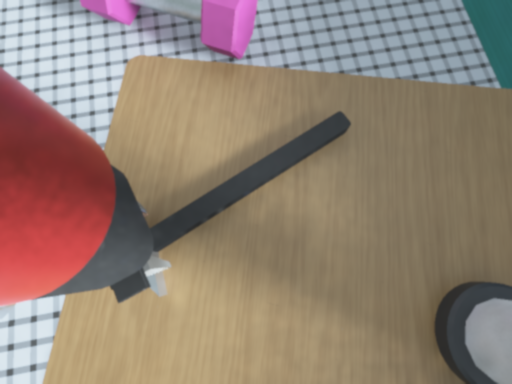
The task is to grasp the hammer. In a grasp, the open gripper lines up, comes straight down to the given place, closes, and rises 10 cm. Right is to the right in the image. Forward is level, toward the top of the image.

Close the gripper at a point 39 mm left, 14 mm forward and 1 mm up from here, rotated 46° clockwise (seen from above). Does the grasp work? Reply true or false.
false
